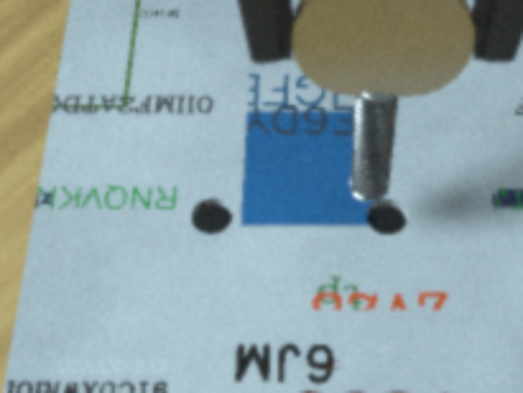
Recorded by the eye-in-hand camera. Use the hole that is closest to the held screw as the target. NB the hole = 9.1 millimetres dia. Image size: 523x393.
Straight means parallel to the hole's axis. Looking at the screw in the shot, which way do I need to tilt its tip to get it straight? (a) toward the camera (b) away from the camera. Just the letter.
b
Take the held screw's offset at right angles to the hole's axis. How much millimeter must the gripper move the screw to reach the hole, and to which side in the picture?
4.2 mm to the right
